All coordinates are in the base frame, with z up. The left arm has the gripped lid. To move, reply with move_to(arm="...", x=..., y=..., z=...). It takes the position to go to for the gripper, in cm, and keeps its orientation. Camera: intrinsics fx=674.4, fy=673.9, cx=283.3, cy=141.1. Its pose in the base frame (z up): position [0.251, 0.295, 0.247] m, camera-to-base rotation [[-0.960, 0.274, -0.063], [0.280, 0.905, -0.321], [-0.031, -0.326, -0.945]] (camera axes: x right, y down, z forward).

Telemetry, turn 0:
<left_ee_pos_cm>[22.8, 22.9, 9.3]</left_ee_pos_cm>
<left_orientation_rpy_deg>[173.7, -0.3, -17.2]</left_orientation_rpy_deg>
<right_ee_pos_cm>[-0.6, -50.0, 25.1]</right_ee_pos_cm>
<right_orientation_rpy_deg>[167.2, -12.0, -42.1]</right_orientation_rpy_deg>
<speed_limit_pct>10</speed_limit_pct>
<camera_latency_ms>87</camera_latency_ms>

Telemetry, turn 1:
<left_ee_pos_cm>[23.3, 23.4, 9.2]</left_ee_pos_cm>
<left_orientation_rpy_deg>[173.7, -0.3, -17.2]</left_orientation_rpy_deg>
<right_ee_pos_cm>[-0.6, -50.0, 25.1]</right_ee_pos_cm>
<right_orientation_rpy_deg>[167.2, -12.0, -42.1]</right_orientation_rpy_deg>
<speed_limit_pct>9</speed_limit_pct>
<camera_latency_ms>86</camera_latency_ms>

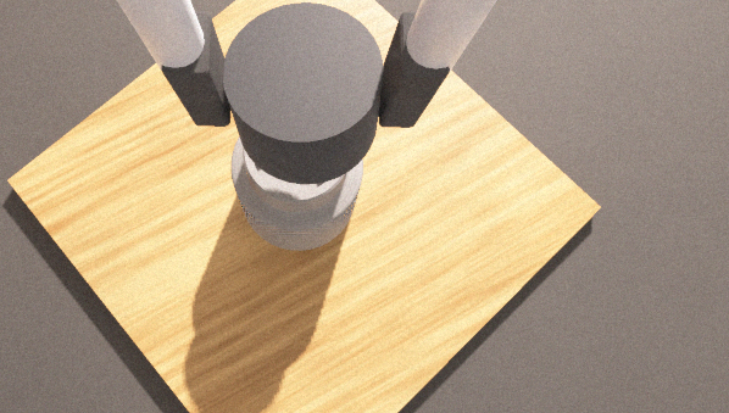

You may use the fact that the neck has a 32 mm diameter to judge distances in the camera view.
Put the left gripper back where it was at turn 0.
move_to(arm="left", x=22.8, y=22.9, z=9.3)
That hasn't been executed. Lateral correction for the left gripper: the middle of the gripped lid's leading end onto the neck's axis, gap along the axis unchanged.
move_to(arm="left", x=23.6, y=23.3, z=9.2)
